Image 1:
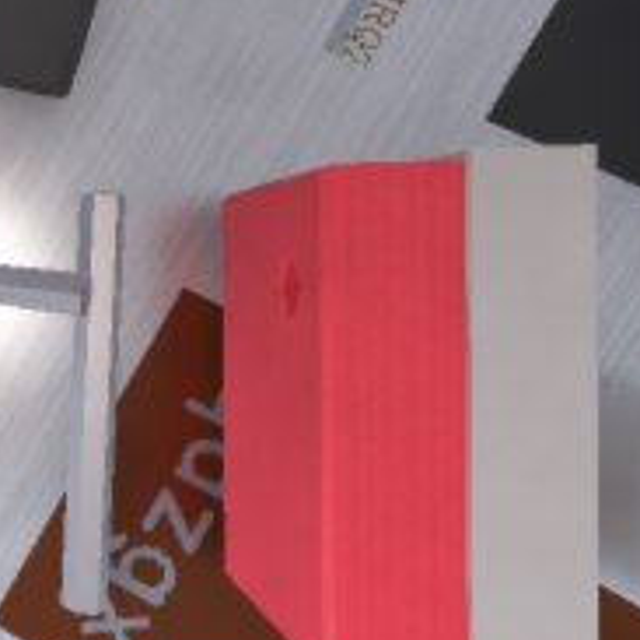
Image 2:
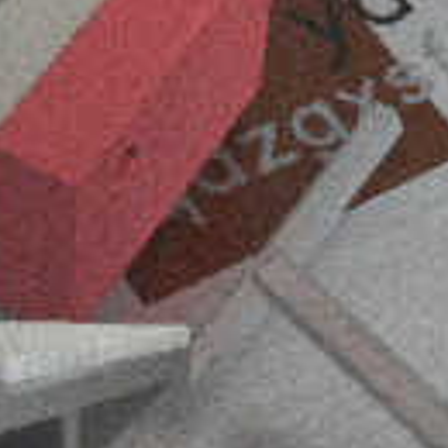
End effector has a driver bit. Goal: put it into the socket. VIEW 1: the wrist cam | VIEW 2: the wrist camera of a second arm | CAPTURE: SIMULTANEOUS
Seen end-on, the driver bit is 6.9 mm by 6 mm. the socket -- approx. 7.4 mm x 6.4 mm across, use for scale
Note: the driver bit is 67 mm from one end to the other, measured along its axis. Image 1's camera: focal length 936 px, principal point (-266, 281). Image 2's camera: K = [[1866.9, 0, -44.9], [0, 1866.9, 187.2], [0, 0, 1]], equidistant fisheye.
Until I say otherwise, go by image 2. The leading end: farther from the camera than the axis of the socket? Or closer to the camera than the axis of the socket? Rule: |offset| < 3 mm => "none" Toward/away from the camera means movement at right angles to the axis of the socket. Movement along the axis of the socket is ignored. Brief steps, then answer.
Image 2: leading end at (263, 263), socket at (126, 166)
Image 1: leading end at (88, 295), socket at (287, 287)
Let g be the gap along the axis, d the offset away from image 2's camera, and s the offset downward in image 2
s ≈ 3.2 mm
In image 2 it looks 23.5 mm out along the axis: 0.96 g + 0.29 d = 23.5
In image 1 it looks 1.0 mm across the axis (down is positive): 0.52 d - 0.85 s = 1.0
Solving: g = 22.3 mm, d = 7.2 mm
Answer: Farther
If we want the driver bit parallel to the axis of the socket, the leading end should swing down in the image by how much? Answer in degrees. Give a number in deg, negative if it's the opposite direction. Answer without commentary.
15
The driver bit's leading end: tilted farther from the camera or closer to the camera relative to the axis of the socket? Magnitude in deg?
Closer, 10 degrees
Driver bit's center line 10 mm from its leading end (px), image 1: (15, 286)
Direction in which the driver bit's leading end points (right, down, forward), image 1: [0.86, 0.12, -0.50]
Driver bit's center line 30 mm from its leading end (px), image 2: (417, 407)
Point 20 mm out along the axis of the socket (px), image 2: (249, 230)
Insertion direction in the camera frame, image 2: [-0.82, -0.44, 0.36]
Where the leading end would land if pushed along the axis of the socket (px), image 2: (128, 193)
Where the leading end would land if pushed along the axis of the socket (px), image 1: (267, 295)
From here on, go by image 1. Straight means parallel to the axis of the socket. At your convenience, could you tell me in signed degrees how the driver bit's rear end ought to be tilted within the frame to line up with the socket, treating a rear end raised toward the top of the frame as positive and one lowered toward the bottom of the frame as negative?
-8°
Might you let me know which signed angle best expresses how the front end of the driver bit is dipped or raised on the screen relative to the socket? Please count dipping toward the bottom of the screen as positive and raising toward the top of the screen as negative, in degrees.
+8°
